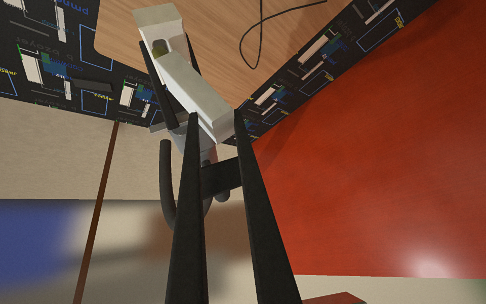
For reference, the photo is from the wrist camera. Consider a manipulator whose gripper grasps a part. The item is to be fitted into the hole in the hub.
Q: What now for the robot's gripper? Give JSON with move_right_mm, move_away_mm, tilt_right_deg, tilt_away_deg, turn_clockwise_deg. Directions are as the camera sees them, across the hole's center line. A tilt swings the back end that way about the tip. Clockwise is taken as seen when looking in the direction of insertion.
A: {"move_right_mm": 3.0, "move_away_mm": 0.1, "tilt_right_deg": -13, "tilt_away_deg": 3, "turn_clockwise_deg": 3}

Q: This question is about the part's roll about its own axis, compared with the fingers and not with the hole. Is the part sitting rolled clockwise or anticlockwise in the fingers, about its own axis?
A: Anticlockwise

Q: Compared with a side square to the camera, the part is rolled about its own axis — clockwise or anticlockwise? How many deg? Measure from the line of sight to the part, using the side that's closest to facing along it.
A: Clockwise, 19°
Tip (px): (162, 60)
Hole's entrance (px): (164, 54)
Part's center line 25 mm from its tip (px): (178, 78)
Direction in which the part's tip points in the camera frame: [-0.62, -0.67, 0.41]
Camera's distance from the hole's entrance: 15.9 cm
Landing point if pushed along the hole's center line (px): (160, 56)
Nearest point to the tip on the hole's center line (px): (166, 59)
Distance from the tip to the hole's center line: 3.0 mm
